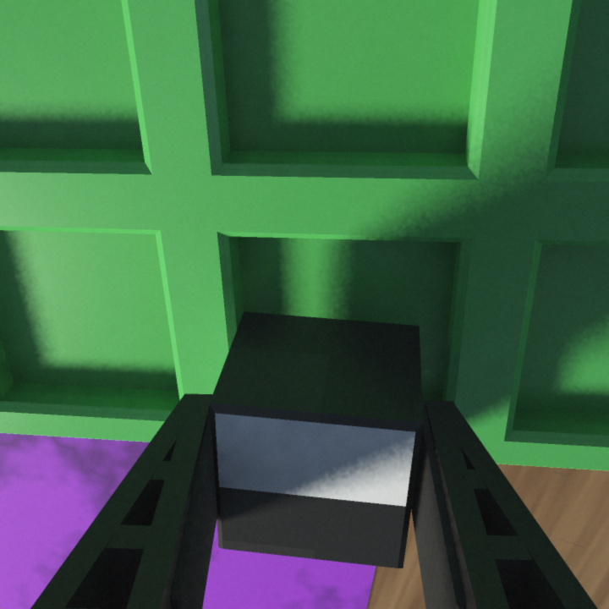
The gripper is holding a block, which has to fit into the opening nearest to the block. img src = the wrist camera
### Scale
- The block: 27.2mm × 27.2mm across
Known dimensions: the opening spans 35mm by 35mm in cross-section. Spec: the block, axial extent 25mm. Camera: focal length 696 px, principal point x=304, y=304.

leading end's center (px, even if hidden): x=327, y=385
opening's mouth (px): x=341, y=341
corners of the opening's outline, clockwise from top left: x=226, y=240, x=461, y=246, x=443, y=431, x=242, y=419
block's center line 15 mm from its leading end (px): x=318, y=447
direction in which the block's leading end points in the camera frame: [0.12, -0.50, 0.86]
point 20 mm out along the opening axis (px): x=331, y=421
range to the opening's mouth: 11.3 cm
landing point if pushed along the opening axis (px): x=328, y=379
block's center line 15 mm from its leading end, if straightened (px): x=318, y=447
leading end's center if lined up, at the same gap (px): x=341, y=347

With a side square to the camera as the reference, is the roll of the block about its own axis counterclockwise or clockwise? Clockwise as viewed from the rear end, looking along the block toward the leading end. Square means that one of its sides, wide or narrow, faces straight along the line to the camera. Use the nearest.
counterclockwise

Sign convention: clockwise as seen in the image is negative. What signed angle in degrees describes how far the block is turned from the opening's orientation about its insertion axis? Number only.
-3

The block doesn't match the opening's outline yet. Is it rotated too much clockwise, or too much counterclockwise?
It's rotated too much clockwise.

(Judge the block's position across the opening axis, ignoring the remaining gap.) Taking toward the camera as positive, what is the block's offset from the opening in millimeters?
-8.0 mm

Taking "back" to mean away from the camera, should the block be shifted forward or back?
forward

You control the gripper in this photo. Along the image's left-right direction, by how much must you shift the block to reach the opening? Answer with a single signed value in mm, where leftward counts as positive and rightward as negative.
-1.3 mm

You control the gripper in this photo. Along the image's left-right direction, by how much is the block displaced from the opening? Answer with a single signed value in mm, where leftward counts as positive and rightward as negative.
+1.3 mm
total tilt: 0°
